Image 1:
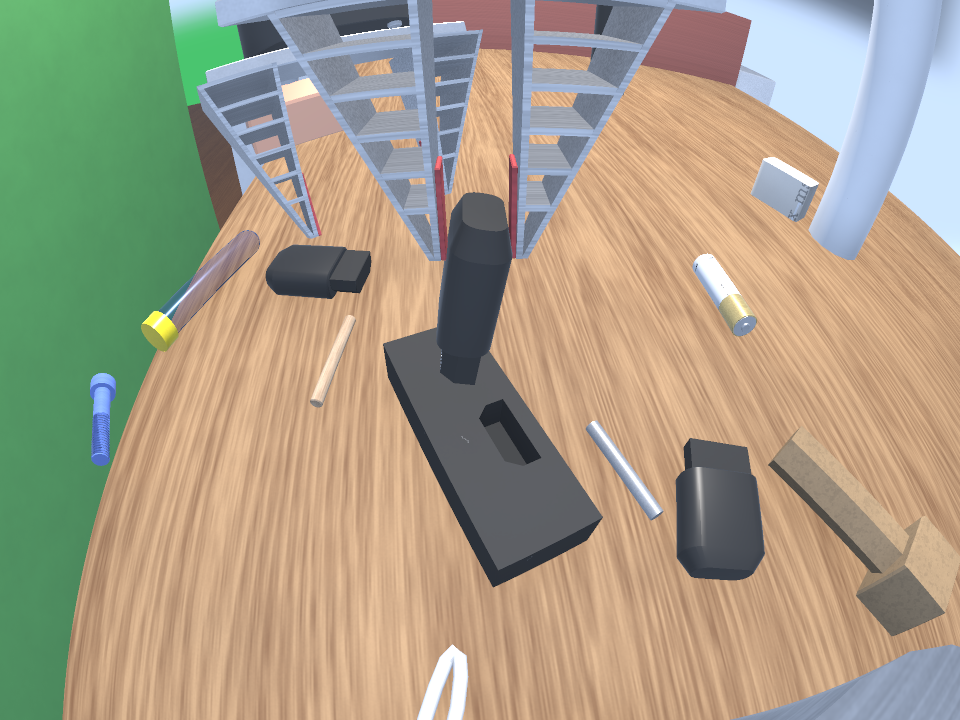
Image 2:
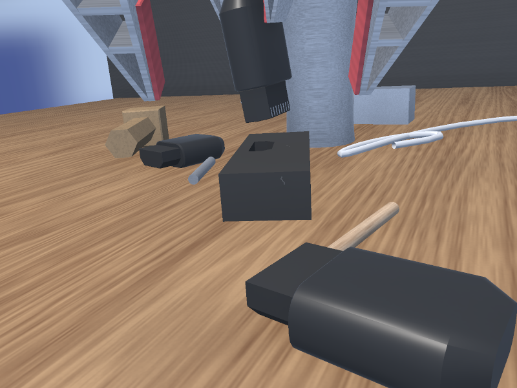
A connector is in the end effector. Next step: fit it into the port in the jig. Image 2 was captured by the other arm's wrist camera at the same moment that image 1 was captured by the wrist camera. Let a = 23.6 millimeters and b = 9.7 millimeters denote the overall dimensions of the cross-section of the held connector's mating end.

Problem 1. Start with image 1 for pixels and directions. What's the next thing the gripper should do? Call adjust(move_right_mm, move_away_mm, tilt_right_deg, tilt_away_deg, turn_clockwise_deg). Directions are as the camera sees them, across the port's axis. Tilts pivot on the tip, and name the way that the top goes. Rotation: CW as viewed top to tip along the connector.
adjust(16.5, -15.1, -6, -5, -25)
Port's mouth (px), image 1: [506, 433]
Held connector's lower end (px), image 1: [457, 355]
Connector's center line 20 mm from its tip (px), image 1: [467, 300]
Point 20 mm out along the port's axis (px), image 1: [513, 391]
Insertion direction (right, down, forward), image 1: [-0.05, 0.68, 0.73]
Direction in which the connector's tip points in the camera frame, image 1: [-0.16, 0.72, 0.67]
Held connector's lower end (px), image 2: [270, 115]
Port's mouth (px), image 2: [262, 145]
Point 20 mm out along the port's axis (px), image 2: [259, 102]
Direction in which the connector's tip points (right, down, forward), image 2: [0.20, 0.94, 0.28]
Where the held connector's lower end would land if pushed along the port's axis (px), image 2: [273, 154]
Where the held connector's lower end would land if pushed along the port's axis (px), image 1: [456, 389]

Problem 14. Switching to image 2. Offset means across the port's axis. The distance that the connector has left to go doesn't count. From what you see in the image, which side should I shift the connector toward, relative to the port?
The left

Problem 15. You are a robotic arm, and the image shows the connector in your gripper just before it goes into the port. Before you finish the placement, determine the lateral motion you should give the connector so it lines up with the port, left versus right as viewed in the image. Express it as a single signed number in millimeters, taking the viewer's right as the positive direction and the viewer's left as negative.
-4.5 mm
